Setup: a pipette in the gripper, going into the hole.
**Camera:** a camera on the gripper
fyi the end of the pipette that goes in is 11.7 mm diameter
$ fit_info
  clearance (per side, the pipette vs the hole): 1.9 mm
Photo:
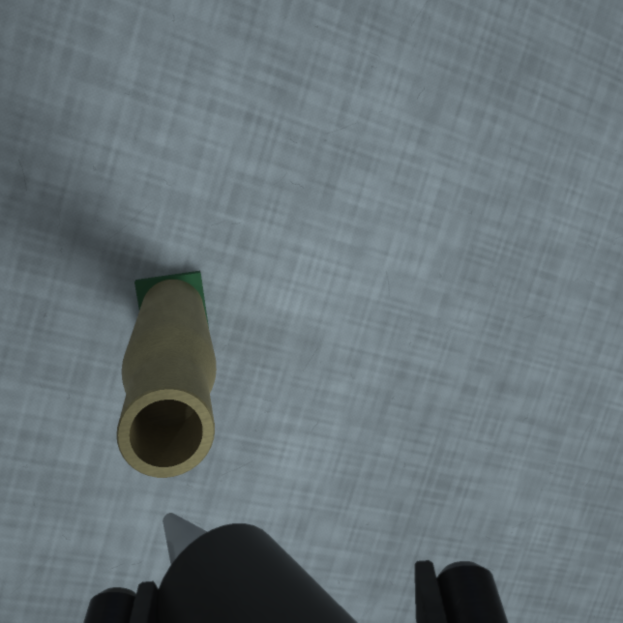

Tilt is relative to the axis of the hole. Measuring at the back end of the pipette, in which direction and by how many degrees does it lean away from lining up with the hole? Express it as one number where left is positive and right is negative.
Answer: -19°
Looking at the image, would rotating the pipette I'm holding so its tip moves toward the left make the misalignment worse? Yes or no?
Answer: Yes
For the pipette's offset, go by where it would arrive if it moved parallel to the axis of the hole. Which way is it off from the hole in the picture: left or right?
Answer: Right
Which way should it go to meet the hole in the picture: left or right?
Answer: Left
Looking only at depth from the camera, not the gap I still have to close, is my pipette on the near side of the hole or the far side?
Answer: It's on the far side.
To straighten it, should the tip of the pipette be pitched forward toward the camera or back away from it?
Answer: The tip should be pitched forward toward the camera.
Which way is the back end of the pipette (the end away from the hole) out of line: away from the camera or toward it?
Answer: Toward it
